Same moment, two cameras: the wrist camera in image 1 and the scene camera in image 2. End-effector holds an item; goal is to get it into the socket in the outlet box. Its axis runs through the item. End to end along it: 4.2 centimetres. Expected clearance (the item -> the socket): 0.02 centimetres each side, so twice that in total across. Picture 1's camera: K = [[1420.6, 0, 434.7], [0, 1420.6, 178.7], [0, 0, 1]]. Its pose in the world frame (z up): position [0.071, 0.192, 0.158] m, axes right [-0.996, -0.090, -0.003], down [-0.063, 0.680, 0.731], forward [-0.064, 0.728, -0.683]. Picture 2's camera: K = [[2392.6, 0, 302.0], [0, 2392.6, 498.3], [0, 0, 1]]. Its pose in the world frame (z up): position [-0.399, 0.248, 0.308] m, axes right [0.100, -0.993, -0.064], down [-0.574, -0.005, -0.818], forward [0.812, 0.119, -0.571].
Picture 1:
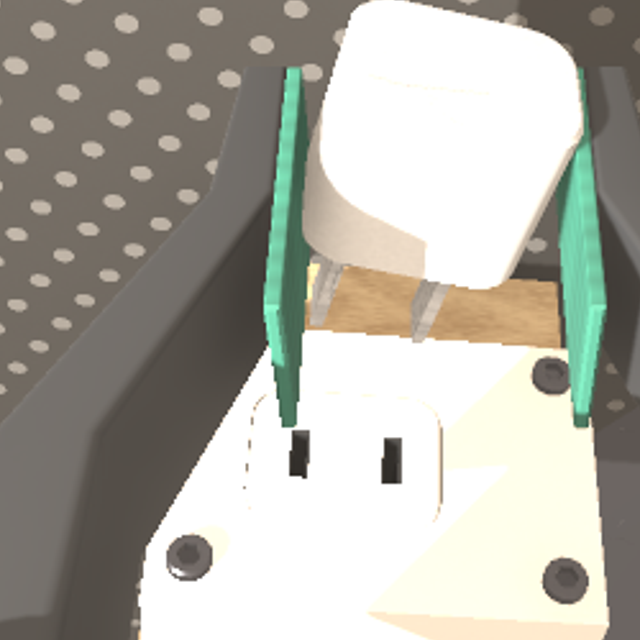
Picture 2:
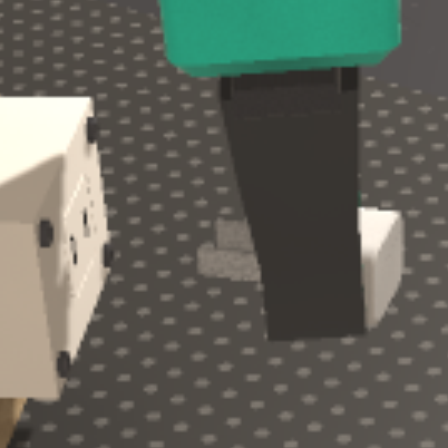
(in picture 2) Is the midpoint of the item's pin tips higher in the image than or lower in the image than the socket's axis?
lower

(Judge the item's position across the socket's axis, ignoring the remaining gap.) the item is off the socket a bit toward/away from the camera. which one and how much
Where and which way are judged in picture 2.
away, 1 mm

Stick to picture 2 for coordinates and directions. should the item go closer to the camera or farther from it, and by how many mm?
closer to the camera, 1 mm

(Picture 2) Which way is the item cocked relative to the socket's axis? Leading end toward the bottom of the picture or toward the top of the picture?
up

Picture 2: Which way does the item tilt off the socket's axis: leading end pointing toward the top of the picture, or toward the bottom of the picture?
up

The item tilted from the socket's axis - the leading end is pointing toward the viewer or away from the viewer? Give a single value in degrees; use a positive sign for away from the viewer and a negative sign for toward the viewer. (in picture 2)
8

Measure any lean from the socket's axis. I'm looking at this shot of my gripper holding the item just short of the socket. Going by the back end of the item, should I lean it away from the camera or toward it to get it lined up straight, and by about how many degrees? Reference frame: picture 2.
Away from the camera, 8°
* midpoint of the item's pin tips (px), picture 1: x=366, y=316
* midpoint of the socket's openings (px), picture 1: x=346, y=456
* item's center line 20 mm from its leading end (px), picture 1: x=410, y=209
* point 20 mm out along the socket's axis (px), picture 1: x=357, y=372
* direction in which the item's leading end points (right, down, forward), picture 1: [-0.28, 0.67, 0.68]
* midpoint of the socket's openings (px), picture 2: x=80, y=236
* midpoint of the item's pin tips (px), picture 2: x=207, y=246
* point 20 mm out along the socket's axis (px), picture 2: x=167, y=237
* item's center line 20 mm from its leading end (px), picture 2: x=292, y=256
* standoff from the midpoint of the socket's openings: 29 mm
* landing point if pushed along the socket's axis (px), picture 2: x=80, y=245
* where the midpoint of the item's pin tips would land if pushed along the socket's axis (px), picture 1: x=348, y=443

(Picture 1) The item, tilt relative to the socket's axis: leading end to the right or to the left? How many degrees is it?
9 degrees left

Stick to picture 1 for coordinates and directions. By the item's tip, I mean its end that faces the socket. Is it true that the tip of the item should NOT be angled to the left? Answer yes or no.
yes
